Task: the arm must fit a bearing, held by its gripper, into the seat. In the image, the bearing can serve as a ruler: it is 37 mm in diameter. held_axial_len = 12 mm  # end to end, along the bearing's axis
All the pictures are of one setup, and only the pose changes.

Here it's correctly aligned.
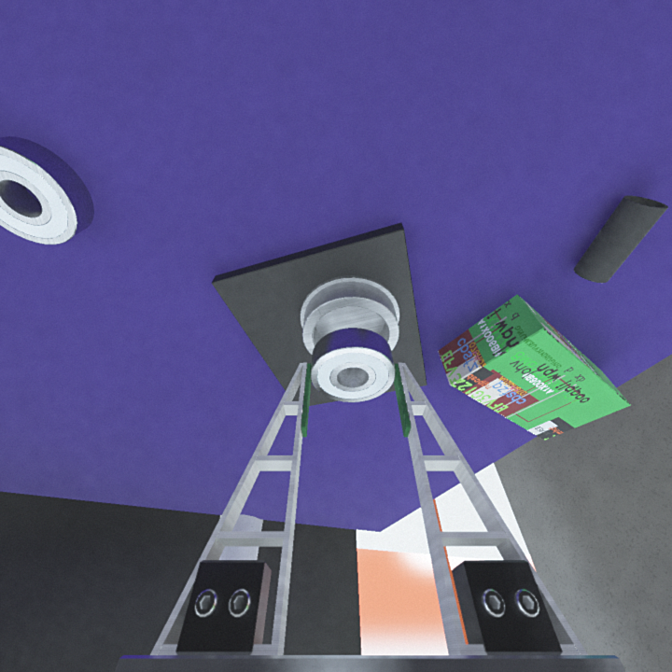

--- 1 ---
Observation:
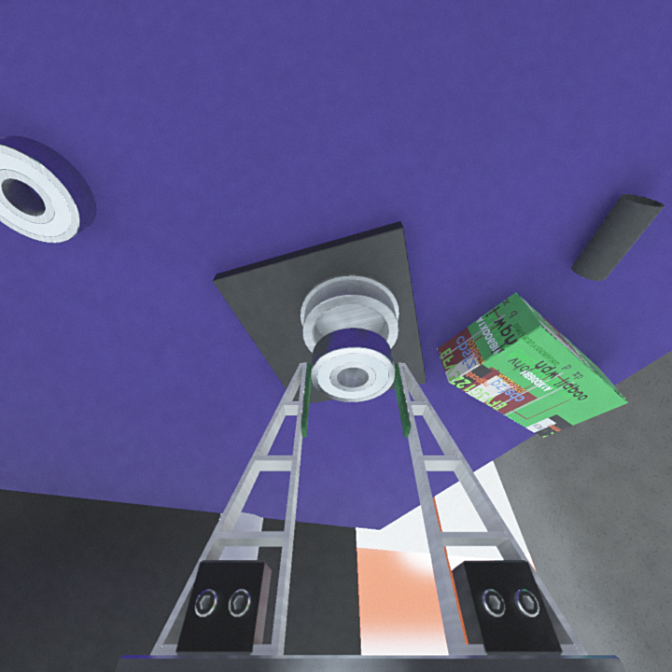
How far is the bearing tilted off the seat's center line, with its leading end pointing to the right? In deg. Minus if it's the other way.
0

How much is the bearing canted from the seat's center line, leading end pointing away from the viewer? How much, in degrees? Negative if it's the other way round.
0

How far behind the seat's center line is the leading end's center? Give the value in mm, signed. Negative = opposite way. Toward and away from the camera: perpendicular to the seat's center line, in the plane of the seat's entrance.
-0.1

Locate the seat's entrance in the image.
(350, 334)

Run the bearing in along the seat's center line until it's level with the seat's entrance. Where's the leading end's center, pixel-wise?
(350, 334)

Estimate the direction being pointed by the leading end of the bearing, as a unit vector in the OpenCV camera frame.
[0.00, -0.68, 0.73]

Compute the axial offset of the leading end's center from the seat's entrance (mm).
15.7

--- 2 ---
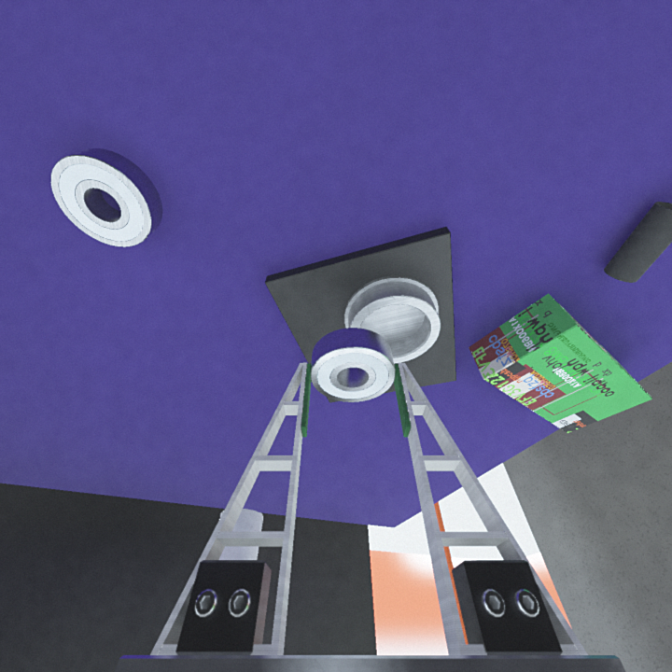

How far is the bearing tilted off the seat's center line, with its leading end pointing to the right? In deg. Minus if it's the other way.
0

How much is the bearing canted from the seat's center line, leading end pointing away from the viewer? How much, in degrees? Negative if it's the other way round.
0

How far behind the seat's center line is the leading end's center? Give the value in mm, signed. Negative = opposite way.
-9.5

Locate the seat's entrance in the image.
(394, 333)

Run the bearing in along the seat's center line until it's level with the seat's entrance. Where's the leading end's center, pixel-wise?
(350, 326)

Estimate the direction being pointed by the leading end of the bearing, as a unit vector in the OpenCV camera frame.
[0.00, -0.68, 0.73]

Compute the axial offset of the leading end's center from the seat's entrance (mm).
22.5

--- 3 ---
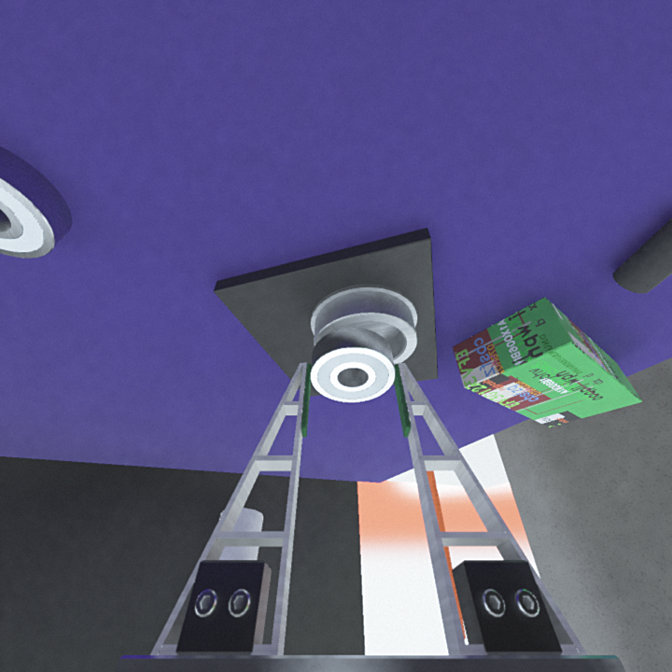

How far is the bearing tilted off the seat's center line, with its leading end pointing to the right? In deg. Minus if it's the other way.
-1

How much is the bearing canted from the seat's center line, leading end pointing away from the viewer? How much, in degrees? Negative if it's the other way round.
10

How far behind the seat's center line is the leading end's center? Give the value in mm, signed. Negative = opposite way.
0.5

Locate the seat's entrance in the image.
(365, 347)

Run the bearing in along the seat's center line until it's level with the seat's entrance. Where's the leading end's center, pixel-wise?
(351, 348)

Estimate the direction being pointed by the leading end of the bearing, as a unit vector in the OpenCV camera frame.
[0.00, -0.68, 0.73]

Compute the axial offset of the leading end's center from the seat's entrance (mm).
4.9

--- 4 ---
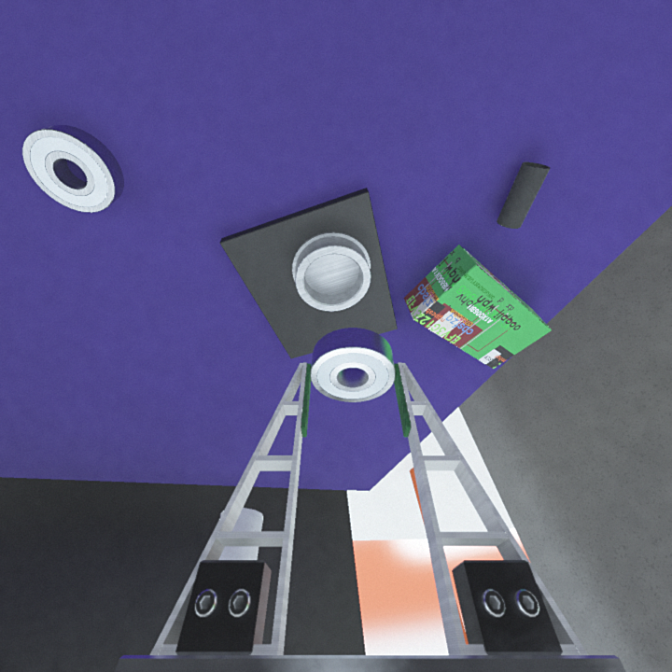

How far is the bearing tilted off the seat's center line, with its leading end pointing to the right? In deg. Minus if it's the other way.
7

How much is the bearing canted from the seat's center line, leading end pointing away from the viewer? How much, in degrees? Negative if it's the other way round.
1

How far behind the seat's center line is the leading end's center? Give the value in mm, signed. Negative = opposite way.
-1.6

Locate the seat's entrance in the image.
(333, 281)

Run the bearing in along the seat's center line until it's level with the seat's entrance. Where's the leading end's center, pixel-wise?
(337, 278)

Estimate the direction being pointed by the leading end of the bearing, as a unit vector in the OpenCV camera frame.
[0.03, -0.68, 0.73]

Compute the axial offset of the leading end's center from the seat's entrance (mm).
68.5

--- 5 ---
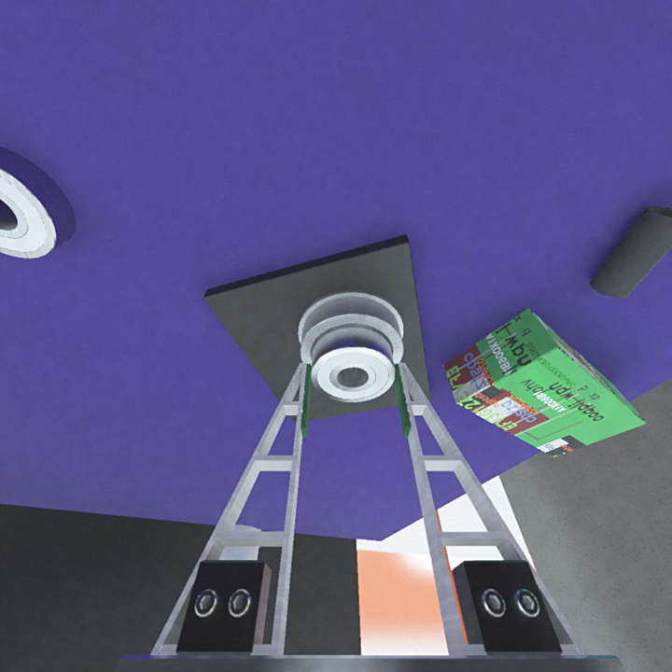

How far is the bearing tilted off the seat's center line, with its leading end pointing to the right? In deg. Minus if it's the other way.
0

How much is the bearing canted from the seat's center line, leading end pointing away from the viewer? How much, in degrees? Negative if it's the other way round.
0

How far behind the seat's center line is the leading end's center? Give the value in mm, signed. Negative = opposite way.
0.1

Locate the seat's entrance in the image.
(351, 354)

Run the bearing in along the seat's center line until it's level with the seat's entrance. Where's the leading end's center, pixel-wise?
(351, 355)

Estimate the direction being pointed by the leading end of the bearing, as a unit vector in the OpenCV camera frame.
[0.00, -0.67, 0.74]

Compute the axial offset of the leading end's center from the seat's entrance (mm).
1.6

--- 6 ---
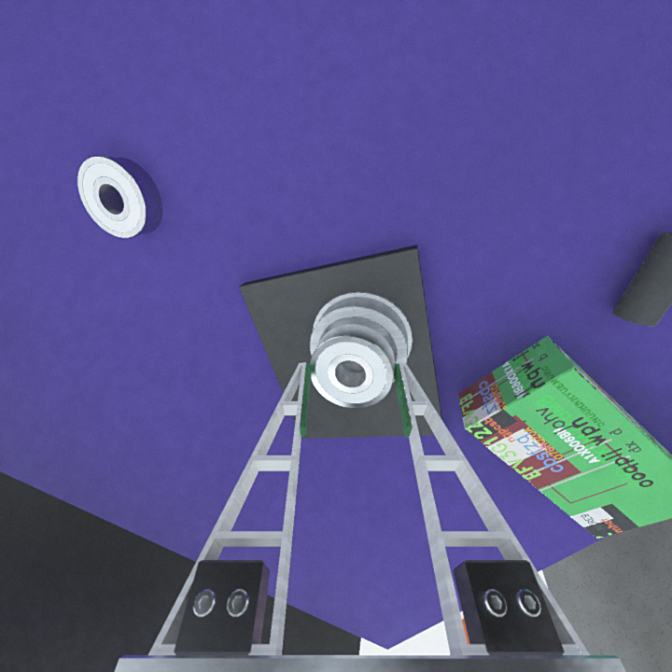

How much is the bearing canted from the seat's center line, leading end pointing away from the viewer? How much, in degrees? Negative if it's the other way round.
3

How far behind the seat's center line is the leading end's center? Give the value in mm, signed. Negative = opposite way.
0.0

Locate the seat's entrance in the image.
(356, 352)

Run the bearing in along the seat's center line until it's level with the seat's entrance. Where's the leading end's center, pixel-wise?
(356, 352)

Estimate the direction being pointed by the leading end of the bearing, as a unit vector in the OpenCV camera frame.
[0.21, -0.43, 0.88]

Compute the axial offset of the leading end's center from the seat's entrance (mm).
7.0
